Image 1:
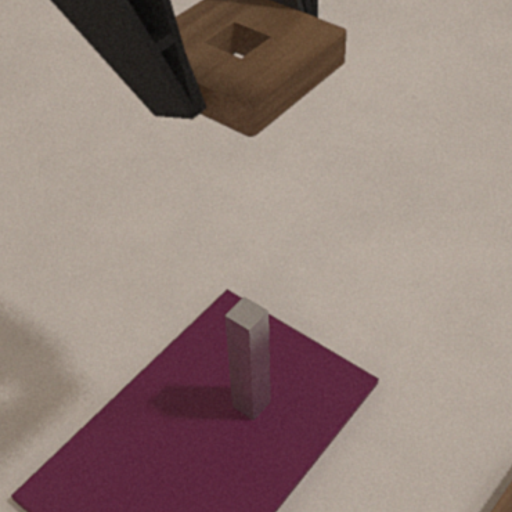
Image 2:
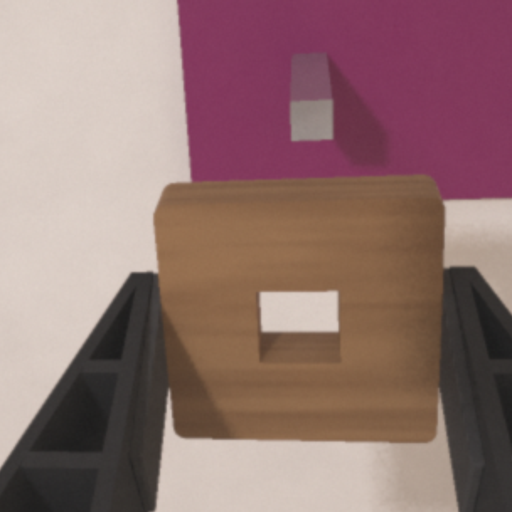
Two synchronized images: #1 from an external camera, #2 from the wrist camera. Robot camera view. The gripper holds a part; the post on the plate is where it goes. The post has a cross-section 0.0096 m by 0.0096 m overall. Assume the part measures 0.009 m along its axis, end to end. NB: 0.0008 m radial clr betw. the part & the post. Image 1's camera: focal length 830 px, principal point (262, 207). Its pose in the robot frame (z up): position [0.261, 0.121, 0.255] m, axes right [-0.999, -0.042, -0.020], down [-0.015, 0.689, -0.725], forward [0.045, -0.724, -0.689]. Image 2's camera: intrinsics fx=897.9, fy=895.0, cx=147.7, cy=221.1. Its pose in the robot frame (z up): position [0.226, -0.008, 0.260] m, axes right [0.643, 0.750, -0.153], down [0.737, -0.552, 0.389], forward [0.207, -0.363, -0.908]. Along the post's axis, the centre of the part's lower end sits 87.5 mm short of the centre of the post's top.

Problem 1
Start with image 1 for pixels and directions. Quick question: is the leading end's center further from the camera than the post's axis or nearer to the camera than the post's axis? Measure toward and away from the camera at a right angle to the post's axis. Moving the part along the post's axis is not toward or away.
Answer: Further
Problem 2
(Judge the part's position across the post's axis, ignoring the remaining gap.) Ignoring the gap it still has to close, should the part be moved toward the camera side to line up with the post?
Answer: Yes
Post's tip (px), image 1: (246, 313)
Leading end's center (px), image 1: (239, 71)
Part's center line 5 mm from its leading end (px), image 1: (238, 53)
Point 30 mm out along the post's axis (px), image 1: (243, 245)
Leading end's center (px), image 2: (298, 298)
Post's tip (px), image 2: (311, 120)
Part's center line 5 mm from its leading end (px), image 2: (298, 314)
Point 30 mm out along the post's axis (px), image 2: (313, 162)
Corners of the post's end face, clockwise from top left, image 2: (290, 101), (332, 99), (332, 139), (291, 140)
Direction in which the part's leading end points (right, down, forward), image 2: [0.15, -0.39, 0.91]
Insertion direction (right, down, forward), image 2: [0.15, -0.39, 0.91]
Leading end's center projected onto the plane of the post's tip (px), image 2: (299, 124)
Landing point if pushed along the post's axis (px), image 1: (250, 305)
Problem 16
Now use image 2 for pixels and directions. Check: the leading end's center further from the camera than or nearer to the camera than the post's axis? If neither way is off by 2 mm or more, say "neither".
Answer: neither
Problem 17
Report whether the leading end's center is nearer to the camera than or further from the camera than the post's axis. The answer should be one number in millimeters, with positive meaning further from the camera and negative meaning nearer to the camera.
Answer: 0.9
